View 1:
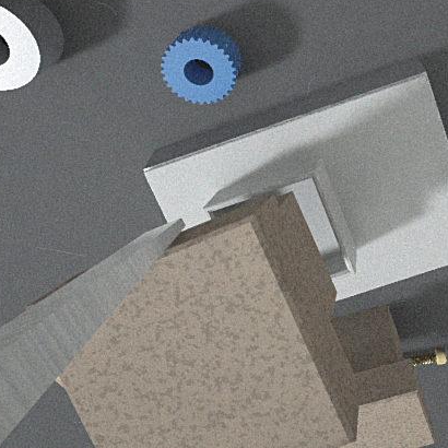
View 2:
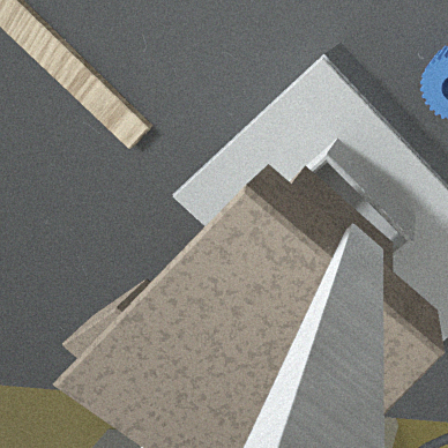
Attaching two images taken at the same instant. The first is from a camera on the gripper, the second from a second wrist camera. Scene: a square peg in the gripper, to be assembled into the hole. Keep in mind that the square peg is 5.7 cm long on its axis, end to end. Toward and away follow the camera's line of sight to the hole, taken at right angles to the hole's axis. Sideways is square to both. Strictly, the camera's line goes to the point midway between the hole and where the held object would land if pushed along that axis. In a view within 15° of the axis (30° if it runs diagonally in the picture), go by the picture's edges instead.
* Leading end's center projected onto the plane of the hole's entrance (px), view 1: (271, 245)
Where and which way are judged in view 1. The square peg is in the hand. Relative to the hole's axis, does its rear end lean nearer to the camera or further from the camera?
Nearer
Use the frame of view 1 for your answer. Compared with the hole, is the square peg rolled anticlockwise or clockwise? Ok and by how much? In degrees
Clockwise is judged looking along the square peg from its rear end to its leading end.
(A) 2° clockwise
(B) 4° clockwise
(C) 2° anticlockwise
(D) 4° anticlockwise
D
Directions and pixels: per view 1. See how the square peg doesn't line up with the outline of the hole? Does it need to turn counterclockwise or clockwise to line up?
clockwise
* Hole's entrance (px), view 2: (325, 237)
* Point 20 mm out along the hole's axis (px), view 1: (269, 272)
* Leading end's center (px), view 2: (309, 247)
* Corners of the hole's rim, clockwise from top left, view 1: (211, 212), (311, 178), (347, 270), (252, 302)
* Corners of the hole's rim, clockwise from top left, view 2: (246, 233), (326, 163), (404, 240), (325, 306)
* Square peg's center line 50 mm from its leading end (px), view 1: (203, 356)
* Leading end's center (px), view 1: (264, 262)
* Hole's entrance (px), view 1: (280, 242)
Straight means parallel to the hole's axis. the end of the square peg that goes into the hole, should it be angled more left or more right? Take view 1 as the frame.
left
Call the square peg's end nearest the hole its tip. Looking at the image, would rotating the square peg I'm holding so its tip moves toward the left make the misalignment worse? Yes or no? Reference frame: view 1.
No
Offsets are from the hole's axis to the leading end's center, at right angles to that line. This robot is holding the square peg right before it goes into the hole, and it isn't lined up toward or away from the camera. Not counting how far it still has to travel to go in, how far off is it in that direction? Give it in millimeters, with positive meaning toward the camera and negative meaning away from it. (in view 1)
-3 mm
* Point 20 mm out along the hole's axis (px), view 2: (311, 269)
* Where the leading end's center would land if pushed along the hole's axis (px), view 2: (317, 229)
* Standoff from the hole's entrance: 1.2 cm
